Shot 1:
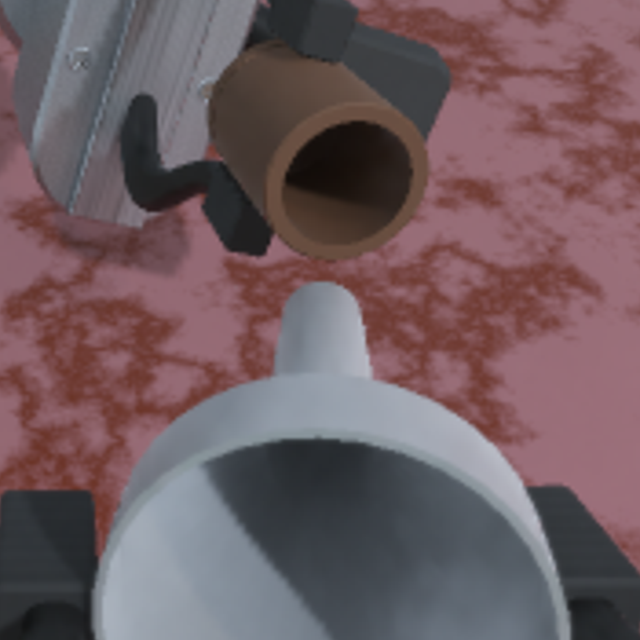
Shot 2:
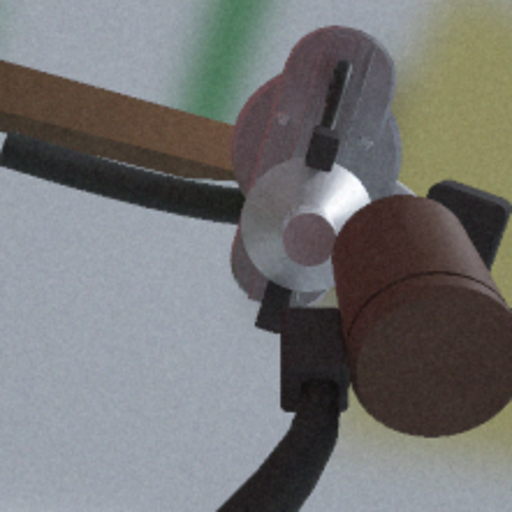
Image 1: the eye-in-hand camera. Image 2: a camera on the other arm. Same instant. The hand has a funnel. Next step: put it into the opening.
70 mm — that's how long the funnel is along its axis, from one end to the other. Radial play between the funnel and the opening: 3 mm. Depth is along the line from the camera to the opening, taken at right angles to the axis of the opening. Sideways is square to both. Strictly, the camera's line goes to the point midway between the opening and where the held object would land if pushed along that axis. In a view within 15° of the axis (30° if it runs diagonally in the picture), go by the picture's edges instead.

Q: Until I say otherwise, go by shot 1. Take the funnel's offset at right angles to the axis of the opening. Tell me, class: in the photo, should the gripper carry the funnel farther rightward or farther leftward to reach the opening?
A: It should carry it farther rightward.
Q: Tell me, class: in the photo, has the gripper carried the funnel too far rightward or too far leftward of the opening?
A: It has carried it too far leftward.
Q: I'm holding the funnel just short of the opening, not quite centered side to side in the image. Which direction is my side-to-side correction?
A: Rightward.
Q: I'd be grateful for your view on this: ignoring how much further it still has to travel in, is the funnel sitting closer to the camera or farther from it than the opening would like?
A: farther
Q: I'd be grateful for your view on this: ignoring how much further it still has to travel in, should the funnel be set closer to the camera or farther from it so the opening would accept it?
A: closer
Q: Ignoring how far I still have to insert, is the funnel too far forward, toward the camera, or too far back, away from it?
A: It's too far back.
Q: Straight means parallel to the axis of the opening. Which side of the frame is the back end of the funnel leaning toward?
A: Left
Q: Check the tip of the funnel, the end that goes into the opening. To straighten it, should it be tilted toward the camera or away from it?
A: Toward the camera
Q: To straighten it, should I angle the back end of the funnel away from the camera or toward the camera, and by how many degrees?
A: Away from the camera, 19 degrees
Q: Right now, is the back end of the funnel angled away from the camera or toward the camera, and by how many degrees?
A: Toward the camera, 19 degrees
